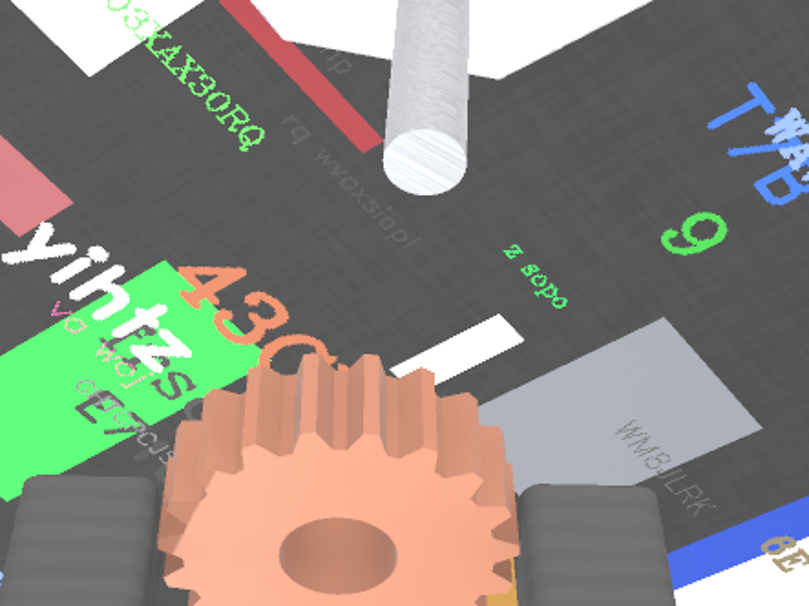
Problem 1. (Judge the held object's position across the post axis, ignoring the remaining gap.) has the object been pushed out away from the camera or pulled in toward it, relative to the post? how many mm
pulled in toward the camera, 2.0 mm
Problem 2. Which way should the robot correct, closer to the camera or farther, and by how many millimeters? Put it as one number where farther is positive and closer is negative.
+2.0 mm
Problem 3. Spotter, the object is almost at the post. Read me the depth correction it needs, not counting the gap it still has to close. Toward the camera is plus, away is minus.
-2.0 mm
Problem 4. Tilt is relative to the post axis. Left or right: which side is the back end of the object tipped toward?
Right
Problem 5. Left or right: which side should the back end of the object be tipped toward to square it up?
Left
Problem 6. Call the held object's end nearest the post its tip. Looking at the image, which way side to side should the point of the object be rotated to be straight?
Right
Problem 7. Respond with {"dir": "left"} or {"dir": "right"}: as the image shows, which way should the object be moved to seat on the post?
{"dir": "right"}
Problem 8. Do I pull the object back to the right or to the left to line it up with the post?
right
